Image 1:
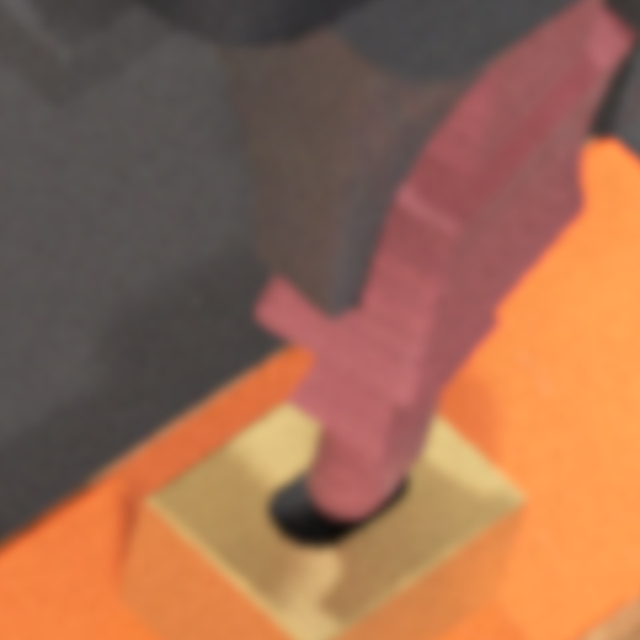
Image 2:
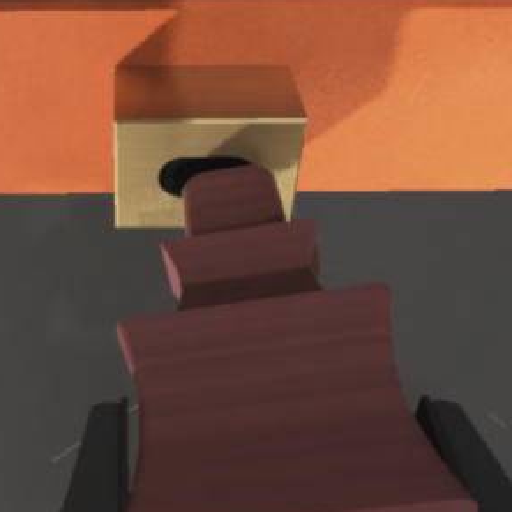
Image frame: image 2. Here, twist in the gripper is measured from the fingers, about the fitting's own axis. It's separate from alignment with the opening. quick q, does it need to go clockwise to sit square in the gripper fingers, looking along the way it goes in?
yes
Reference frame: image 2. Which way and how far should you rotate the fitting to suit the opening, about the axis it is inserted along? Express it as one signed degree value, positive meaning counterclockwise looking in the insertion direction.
-12°
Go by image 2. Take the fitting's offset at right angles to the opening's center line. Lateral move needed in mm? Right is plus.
-2.7 mm
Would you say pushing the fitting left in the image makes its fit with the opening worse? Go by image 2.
No
